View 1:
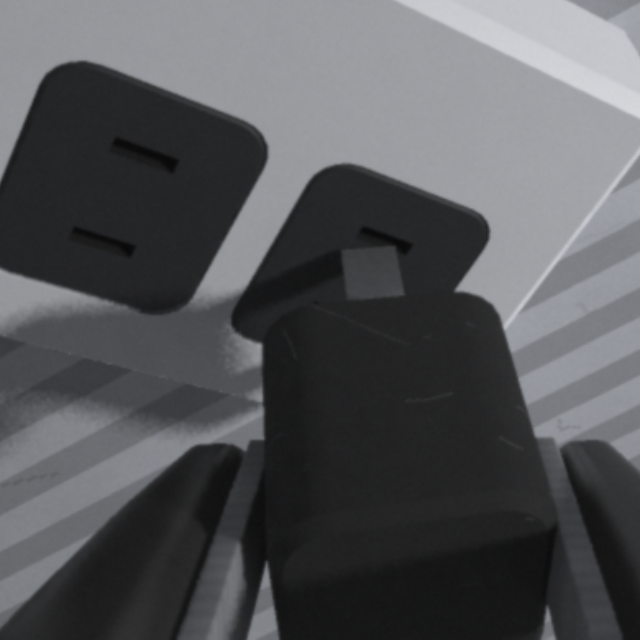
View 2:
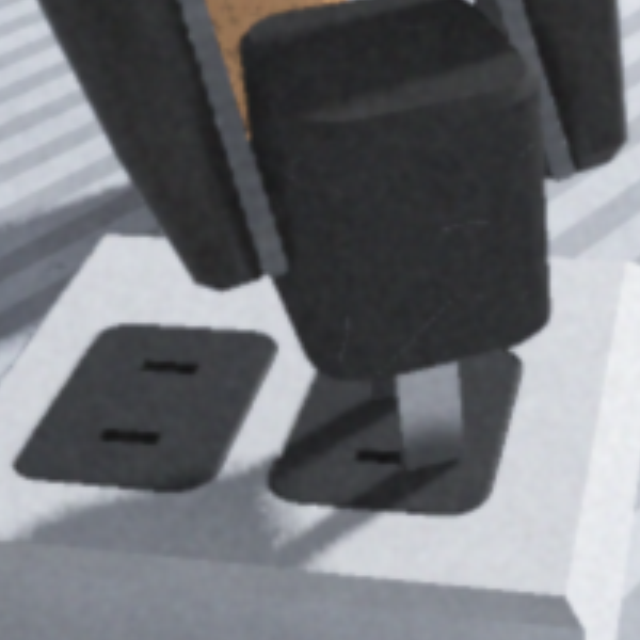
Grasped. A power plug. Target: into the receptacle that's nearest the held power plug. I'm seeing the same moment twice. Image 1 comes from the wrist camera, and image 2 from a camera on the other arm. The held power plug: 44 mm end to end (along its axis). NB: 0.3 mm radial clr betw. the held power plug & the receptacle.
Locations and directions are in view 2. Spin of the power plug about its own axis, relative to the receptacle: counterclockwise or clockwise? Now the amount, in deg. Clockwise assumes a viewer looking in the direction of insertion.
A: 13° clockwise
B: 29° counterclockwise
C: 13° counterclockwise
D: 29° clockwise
B
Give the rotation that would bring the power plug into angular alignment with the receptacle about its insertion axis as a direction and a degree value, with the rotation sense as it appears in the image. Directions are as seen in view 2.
clockwise 29 deg
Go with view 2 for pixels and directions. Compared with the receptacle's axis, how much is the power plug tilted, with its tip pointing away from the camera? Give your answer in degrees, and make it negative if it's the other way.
0
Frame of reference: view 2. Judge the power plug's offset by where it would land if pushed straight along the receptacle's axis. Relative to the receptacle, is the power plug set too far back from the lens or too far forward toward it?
Too far forward toward the lens, 2 mm.
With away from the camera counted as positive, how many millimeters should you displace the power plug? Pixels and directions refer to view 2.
2 mm
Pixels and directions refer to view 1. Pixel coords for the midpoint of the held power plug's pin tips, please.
(369, 291)
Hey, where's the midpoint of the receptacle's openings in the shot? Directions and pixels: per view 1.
(360, 278)
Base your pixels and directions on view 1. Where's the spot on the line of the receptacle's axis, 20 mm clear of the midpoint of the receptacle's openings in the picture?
(376, 399)
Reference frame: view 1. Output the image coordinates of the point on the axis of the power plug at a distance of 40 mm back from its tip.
(412, 571)
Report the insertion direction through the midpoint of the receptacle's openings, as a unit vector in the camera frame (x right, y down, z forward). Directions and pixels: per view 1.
[-0.20, -0.62, 0.76]
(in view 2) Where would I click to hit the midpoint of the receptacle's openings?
(400, 419)
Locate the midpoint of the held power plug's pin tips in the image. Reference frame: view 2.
(415, 426)
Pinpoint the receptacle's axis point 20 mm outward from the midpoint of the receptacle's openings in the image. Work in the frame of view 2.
(384, 260)
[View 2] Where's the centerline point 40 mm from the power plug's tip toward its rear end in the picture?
(385, 89)
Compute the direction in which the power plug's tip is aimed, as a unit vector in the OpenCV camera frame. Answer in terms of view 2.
[0.08, 0.92, 0.39]
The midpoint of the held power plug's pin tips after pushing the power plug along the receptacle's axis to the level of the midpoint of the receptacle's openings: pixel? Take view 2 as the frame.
(415, 427)
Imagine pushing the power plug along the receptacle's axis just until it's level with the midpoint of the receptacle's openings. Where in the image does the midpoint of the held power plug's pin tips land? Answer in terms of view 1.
(369, 290)
